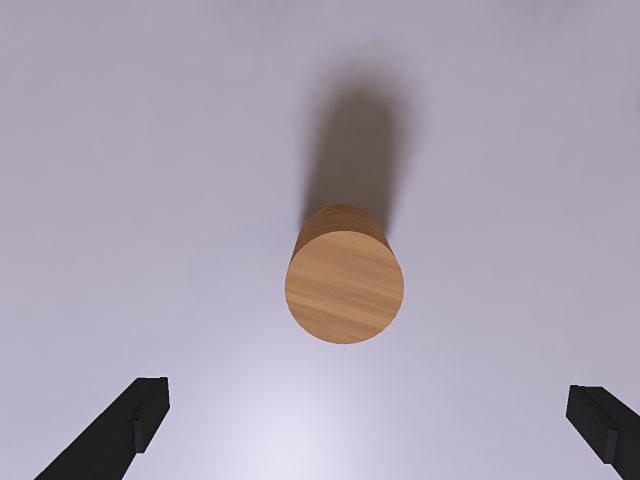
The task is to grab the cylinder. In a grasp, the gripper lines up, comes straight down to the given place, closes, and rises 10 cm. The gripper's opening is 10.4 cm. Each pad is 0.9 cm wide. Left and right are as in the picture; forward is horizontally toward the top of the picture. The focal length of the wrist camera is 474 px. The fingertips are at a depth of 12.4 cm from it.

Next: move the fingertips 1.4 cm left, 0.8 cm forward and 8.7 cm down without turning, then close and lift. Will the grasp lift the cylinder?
Yes

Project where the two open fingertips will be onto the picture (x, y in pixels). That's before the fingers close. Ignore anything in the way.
[203, 267] and [440, 271]

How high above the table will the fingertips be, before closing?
4.0 cm

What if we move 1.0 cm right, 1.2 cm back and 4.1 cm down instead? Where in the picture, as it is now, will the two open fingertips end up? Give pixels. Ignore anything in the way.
[239, 360] and [535, 365]

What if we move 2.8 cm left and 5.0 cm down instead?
[140, 317] and [424, 322]
